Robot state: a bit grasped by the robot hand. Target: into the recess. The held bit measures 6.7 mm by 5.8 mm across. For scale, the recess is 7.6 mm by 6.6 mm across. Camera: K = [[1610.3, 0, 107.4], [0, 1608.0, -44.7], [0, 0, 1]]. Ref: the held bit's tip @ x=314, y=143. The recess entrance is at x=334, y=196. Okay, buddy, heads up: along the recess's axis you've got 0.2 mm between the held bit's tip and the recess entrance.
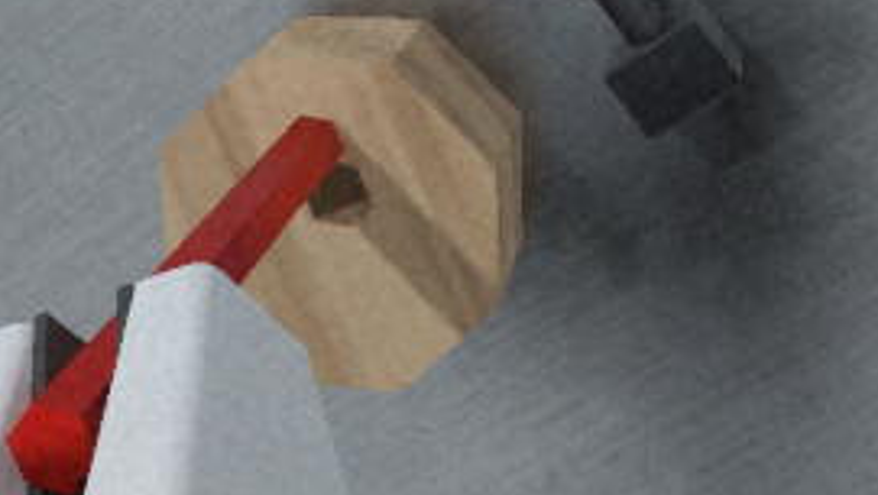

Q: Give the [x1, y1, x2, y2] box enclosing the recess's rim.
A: [301, 164, 369, 228]
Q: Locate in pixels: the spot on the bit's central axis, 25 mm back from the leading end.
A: x=246, y=222
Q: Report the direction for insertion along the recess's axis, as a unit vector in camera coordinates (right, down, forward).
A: [0.36, -0.18, 0.92]
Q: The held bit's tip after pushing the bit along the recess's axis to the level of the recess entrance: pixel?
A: x=314, y=142
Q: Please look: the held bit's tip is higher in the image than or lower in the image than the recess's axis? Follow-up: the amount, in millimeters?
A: 5.6 mm higher
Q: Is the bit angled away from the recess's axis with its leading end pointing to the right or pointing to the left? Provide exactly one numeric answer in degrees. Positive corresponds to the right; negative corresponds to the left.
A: 0
